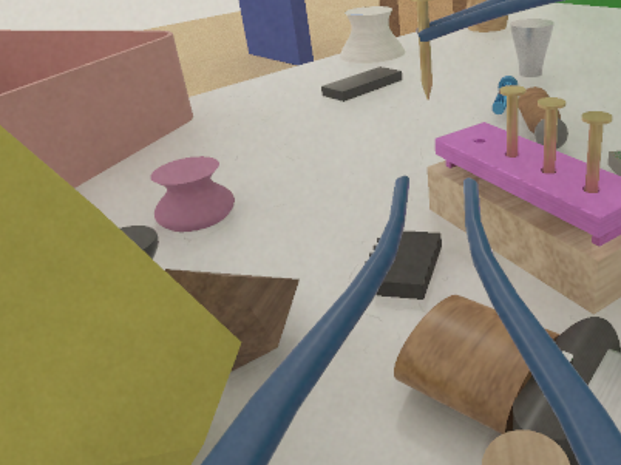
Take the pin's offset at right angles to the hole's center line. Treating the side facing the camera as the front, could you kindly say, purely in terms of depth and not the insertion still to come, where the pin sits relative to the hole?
In front of it
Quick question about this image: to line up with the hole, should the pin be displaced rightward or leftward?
It should be displaced rightward.
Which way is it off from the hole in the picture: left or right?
Left
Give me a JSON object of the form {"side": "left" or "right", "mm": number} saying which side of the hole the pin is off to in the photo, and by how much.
{"side": "left", "mm": 19.0}
